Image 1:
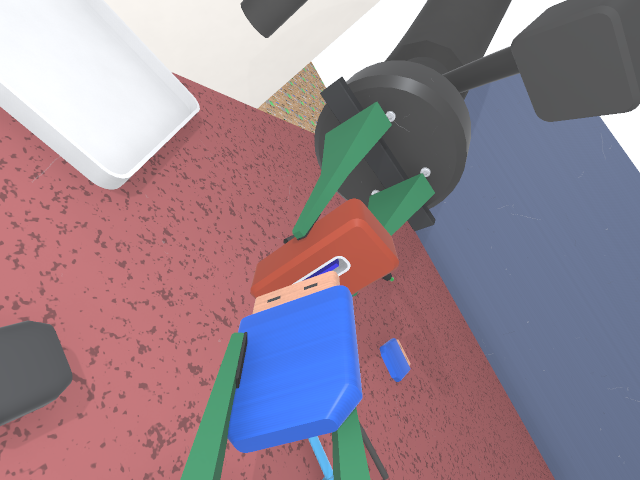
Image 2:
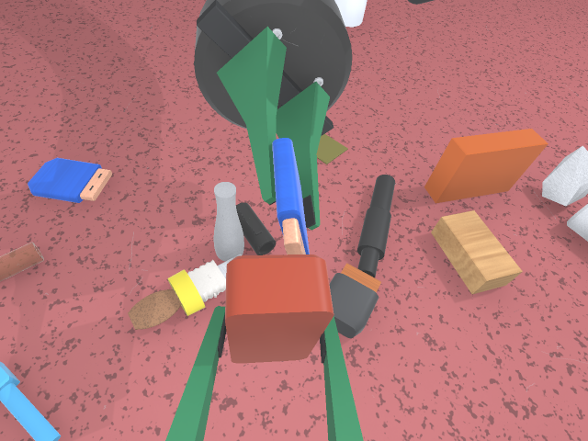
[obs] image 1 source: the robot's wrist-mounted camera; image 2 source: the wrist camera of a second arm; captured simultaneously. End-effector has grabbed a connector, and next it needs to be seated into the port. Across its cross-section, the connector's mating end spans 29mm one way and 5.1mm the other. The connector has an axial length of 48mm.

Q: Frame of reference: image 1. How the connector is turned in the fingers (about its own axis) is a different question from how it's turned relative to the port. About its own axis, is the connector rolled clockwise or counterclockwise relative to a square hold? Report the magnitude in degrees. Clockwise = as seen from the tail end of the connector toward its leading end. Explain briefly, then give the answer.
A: Across its leading end, its midline runs from (257, 303) to (338, 274)
Square in the fingers, that would run from (251, 285) to (341, 292)
So it's rolled about 30° counterclockwise
Answer: Counterclockwise, 30°
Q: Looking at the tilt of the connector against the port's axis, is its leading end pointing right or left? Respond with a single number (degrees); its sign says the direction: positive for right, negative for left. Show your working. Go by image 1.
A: Leading end at (296, 289)
30 mm back along its center line: (290, 366)
If it were straight, that would be at (289, 366)
The difference has a component of 0.3 px right
At about 3.91 px/mm, that's 0.3 / 3.91 = 0.1 mm
Its tail end leans asin(0.1 / 30) = 0° that way
Answer: 0
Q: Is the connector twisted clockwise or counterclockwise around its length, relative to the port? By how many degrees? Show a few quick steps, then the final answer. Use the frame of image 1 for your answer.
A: Across its leading end, its midline runs from (257, 303) to (338, 274)
Matched to the port, that would run from (263, 310) to (332, 266)
So it's rolled about 14° clockwise
Answer: Clockwise, 14°
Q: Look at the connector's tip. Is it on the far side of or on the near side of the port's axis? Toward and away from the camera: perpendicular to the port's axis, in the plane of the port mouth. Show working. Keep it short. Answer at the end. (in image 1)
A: Image 1: leading end at (296, 289), port at (311, 282)
Image 2: leading end at (297, 263), port at (277, 294)
Let g be the gap along the axis, d the offset away from image 1's camera, and s the offset to the right in image 1
s ≈ -5.0 mm
In image 1 it looks 2.4 mm out along the axis: 0.64 g + 0.77 d + 0.02 s = 2.4
In image 2 it looks 9.9 mm out along the axis: 0.93 g - 0.22 d + 0.29 s = 9.9
Solving: g = 10.8 mm, d = -5.8 mm
Answer: Near side
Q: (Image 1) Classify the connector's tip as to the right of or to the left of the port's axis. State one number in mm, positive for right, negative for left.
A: -5.0
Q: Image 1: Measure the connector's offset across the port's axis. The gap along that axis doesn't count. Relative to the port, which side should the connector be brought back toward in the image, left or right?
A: Right
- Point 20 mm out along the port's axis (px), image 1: (310, 323)
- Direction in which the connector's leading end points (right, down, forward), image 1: [0.02, -0.54, 0.84]
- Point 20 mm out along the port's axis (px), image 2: (274, 240)
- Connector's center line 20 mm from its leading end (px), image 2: (292, 215)
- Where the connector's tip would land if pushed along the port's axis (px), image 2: (300, 293)
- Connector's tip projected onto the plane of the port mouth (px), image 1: (298, 268)
